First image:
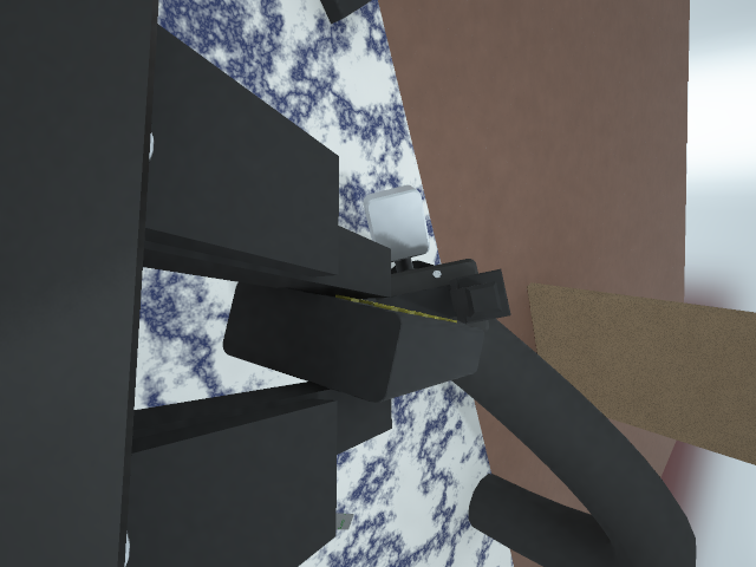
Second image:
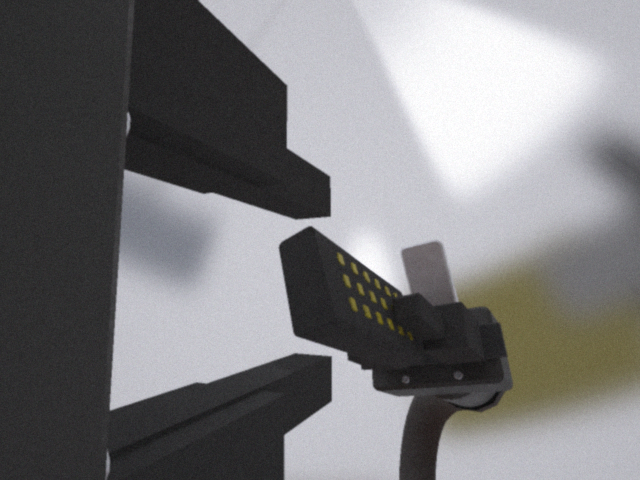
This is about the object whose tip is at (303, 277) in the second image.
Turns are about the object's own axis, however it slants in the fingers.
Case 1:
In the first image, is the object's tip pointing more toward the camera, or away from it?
Away

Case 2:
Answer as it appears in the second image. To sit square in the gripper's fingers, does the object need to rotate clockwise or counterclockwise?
Clockwise

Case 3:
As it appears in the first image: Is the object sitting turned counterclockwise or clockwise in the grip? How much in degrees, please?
13 degrees clockwise

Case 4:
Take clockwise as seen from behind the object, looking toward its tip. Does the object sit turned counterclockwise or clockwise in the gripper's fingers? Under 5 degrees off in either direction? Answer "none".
Clockwise

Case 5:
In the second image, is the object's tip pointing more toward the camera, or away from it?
Toward

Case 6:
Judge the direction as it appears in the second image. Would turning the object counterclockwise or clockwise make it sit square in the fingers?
Clockwise
